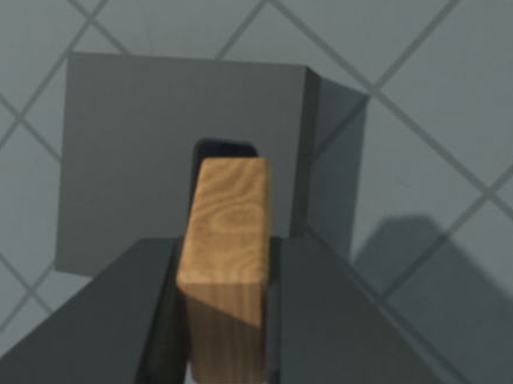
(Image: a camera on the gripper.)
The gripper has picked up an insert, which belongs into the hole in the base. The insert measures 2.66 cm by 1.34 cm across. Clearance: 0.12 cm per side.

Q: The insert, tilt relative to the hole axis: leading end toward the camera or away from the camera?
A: away

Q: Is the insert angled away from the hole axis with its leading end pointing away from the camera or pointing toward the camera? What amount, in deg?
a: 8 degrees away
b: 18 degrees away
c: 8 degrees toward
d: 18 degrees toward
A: a

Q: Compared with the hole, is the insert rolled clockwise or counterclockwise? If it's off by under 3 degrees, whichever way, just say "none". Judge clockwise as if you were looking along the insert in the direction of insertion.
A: none

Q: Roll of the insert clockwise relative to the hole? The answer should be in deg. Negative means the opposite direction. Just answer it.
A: -1

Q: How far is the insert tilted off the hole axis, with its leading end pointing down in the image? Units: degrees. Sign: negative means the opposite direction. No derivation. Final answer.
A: -34

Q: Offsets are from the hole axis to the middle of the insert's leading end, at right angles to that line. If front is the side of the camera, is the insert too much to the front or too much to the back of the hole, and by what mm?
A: Too much to the front, 10.7 mm.

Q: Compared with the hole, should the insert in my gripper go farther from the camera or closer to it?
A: It should go farther from the camera.

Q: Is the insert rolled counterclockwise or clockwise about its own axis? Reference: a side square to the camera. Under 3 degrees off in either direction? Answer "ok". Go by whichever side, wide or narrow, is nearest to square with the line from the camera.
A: counterclockwise
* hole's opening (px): (221, 201)
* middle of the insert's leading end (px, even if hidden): (239, 209)
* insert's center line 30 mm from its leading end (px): (228, 317)
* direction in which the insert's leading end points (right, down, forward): [0.00, -0.58, 0.82]
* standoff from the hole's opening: 18.0 mm
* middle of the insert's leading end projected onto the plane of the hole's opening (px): (264, 203)
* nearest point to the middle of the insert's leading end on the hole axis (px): (190, 207)
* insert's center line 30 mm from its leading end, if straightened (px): (174, 225)
